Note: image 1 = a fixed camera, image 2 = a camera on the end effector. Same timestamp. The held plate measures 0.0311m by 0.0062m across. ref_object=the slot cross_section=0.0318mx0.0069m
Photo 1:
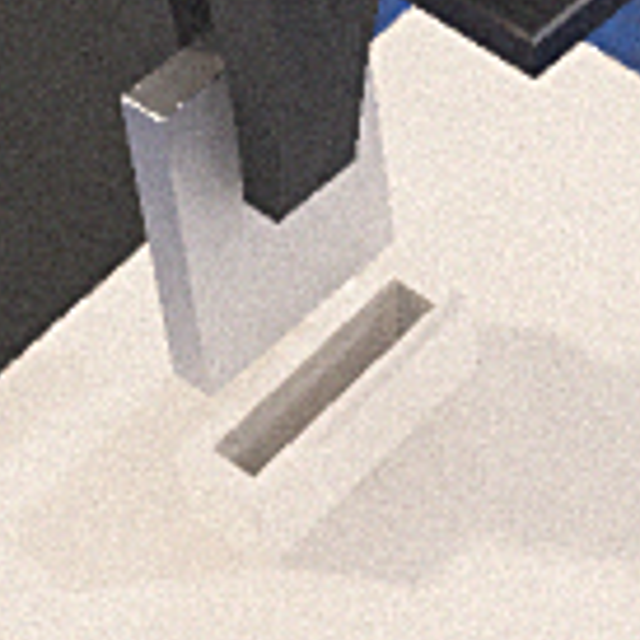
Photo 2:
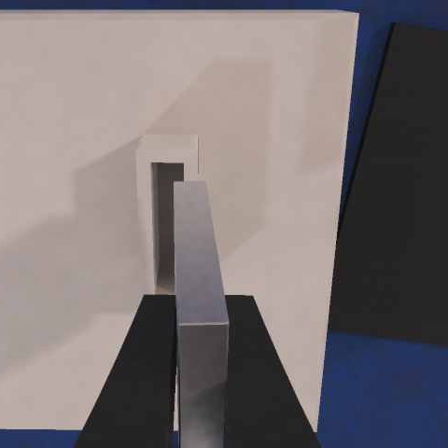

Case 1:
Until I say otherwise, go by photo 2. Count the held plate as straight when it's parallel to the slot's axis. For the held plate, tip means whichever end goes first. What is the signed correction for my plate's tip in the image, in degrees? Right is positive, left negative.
3°
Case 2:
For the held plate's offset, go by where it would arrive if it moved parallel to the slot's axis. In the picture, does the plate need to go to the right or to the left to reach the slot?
It needs to go to the left.
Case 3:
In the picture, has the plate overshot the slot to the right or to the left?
It has overshot to the right.
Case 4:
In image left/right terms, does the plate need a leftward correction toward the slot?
Yes
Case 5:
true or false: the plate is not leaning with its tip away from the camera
true
